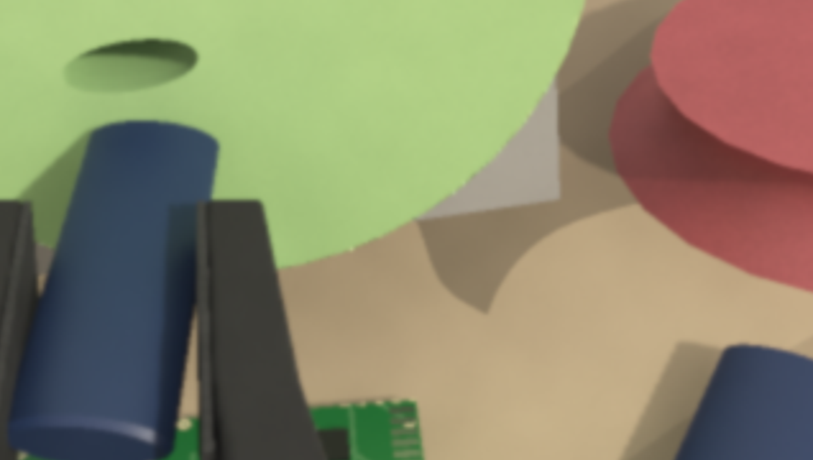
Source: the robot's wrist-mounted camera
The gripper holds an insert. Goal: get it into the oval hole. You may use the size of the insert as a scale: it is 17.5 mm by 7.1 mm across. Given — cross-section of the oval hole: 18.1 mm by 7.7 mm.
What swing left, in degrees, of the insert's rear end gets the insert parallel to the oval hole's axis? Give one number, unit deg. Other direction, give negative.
-6.4
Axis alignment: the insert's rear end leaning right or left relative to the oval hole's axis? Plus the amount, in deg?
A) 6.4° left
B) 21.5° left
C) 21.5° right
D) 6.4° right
A
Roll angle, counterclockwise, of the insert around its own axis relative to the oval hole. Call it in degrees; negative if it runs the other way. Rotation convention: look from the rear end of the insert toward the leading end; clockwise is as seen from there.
-10.7
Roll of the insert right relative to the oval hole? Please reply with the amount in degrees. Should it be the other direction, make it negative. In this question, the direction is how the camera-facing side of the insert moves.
10.7
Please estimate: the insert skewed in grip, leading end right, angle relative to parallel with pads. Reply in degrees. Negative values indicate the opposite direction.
6.5
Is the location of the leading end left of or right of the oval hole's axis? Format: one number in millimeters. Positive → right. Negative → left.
4
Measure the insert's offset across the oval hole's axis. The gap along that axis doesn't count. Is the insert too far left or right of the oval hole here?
right
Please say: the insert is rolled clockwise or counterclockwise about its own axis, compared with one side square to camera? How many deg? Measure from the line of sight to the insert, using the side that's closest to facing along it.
11.2° counterclockwise
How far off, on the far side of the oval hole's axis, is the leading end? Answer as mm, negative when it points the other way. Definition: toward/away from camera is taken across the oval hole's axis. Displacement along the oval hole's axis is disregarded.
10
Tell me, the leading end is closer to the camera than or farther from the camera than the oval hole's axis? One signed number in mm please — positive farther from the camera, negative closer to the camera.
10
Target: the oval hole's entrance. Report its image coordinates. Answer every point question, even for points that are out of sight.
x=129, y=66
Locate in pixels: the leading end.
x=154, y=139
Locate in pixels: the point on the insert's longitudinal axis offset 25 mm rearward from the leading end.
x=127, y=260
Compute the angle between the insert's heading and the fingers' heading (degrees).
6.5
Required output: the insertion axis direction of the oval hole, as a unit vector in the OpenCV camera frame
[0.00, -0.55, 0.83]
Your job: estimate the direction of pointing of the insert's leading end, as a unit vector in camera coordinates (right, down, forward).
[0.11, -0.55, 0.83]
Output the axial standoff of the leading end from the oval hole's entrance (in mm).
2
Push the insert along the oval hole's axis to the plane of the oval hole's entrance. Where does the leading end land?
x=155, y=129
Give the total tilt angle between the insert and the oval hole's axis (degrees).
6.5
